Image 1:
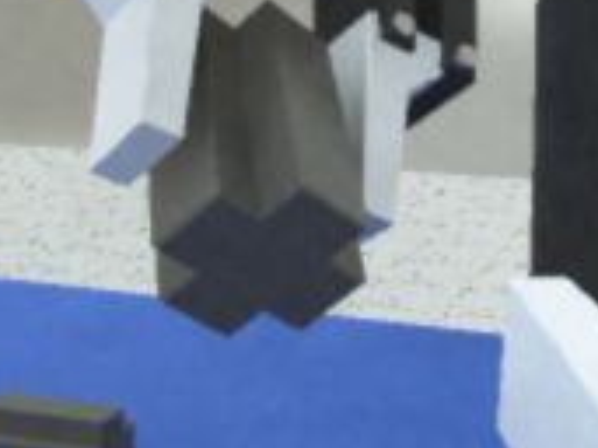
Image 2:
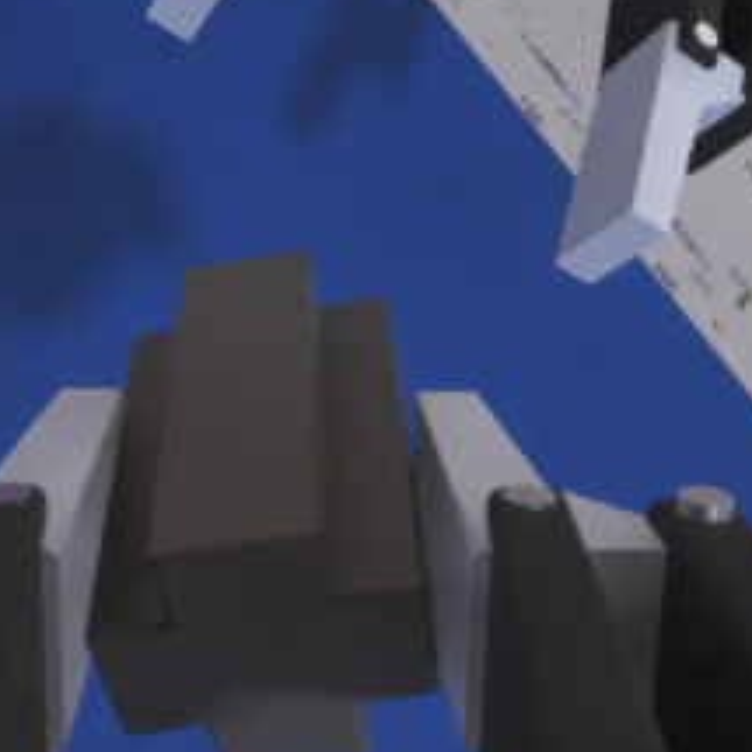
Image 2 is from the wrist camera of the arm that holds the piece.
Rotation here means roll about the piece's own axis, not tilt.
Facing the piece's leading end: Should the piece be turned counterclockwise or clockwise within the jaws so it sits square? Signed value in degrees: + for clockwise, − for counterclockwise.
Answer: -12
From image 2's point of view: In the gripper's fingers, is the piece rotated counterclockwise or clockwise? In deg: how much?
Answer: counterclockwise, 12°
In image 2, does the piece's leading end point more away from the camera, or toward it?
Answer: away
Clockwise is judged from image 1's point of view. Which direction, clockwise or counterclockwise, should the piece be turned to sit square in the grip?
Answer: counterclockwise
